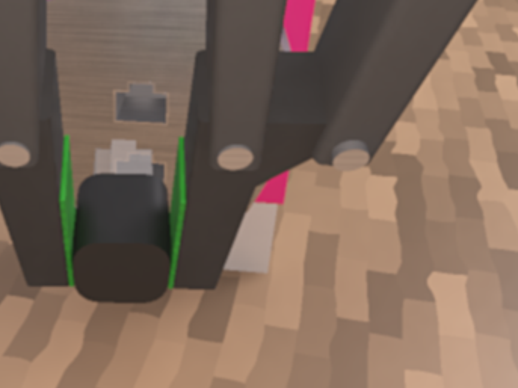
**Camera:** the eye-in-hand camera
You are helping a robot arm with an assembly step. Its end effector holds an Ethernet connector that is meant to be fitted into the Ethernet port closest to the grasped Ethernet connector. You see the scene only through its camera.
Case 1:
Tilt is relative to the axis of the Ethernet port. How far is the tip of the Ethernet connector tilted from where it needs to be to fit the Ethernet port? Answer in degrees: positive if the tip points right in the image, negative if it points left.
-9.3°
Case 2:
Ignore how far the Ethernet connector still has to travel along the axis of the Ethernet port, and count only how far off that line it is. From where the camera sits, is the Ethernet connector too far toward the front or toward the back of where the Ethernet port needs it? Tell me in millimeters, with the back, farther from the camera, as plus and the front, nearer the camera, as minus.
+0.7 mm
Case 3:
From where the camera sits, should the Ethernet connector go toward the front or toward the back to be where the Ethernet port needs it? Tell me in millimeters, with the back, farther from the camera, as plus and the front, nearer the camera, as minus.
-0.7 mm
